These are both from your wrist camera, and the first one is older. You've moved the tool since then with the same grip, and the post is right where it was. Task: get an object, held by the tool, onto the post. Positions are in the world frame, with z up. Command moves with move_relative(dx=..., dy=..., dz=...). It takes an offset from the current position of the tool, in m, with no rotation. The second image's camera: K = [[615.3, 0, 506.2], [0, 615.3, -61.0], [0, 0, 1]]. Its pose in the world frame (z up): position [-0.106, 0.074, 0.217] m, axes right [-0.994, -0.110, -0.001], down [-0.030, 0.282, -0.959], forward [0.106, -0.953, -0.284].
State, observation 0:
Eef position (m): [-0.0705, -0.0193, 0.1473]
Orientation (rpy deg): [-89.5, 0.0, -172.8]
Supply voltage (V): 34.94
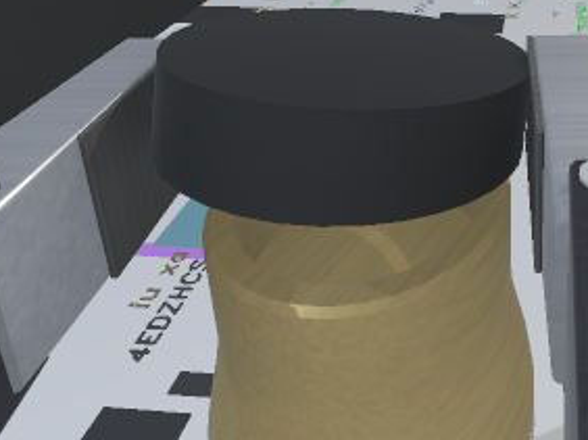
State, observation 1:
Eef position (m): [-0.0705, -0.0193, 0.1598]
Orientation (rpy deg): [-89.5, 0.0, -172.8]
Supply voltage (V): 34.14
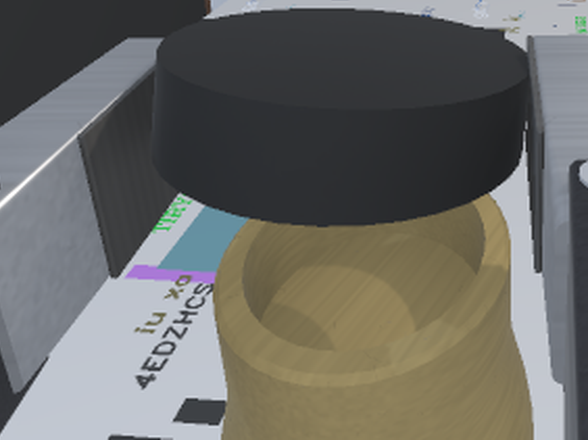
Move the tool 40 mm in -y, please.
move_relative(dx=0.0000, dy=-0.0400, dz=0.0000)
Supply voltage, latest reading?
34.14 V
